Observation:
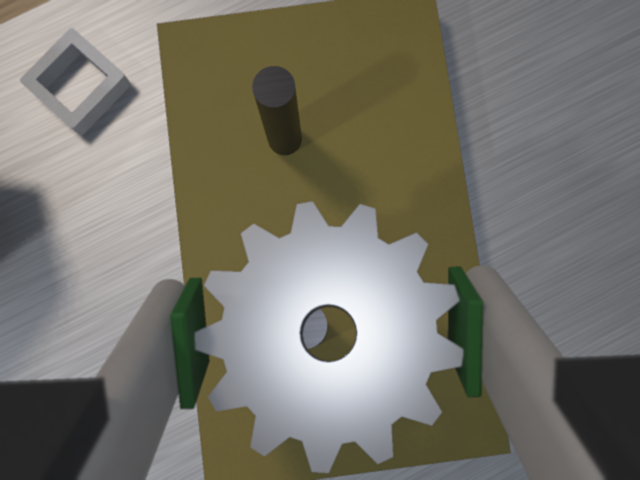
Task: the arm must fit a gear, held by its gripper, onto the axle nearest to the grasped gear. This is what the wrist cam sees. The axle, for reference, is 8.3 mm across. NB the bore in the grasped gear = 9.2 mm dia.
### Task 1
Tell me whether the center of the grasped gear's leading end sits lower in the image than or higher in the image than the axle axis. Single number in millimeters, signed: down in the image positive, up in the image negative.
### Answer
+1.5
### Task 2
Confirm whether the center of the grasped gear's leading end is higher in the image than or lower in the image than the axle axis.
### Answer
Lower
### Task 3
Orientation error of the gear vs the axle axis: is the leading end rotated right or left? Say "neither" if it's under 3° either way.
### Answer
neither
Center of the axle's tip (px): (304, 325)
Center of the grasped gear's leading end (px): (329, 333)
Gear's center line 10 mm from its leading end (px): (328, 333)
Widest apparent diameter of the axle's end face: 46 px
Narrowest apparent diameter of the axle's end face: 45 px
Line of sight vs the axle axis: 2°
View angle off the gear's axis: 1°
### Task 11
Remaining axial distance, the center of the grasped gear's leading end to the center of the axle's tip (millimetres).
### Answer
Hard to tell when looking along the axis: about 0 to 12 mm. A side view would help.
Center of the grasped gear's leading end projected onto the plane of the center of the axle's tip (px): (329, 334)
